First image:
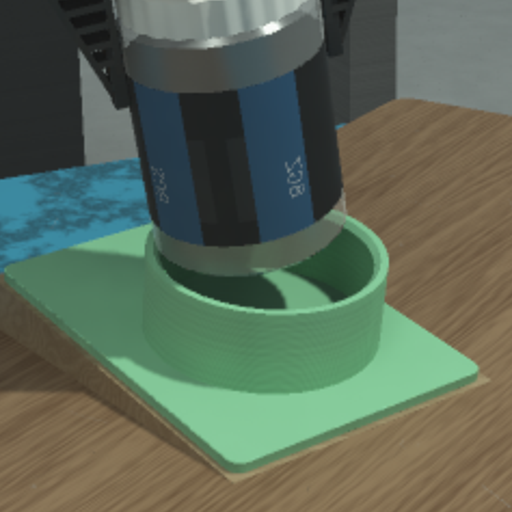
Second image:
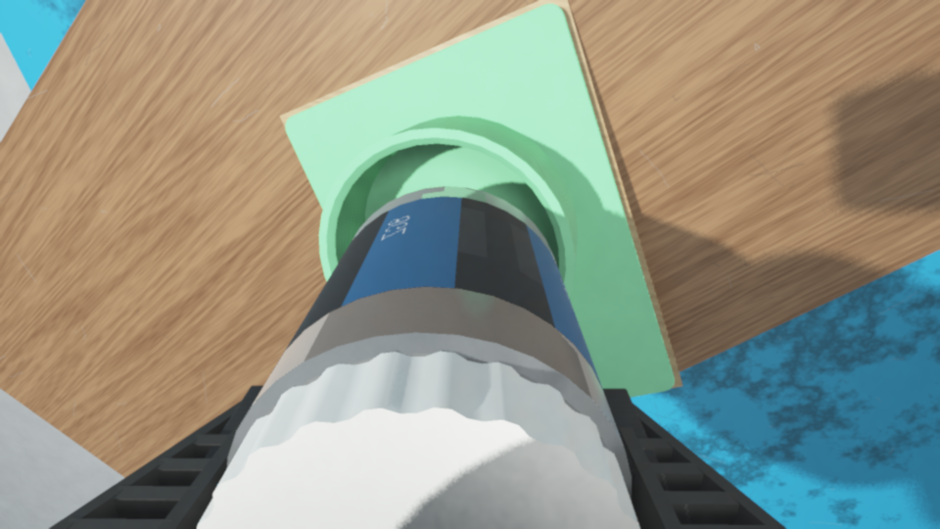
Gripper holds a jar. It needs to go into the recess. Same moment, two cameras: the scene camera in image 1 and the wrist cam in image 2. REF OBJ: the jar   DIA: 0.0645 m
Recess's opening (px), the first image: (266, 251)
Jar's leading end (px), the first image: (250, 227)
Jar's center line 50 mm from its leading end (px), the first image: (229, 93)
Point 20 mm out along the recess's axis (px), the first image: (271, 197)
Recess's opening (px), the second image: (441, 262)
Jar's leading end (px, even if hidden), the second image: (450, 289)
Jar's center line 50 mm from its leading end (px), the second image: (440, 389)
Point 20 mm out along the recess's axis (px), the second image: (422, 289)
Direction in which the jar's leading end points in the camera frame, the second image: [0.01, -0.39, 0.92]
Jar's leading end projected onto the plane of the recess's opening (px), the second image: (455, 281)
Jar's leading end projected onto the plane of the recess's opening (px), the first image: (249, 243)
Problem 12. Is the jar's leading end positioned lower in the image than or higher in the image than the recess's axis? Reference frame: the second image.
Lower
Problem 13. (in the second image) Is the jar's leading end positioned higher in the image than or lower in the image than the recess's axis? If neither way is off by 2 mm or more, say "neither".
Lower
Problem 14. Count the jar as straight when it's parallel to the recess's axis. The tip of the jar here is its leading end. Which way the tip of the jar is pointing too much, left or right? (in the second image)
It points too much to the left.
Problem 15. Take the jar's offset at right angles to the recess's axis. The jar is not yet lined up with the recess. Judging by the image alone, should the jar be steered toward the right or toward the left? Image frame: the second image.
Toward the left
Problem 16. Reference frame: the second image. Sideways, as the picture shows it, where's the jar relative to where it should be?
Too far right
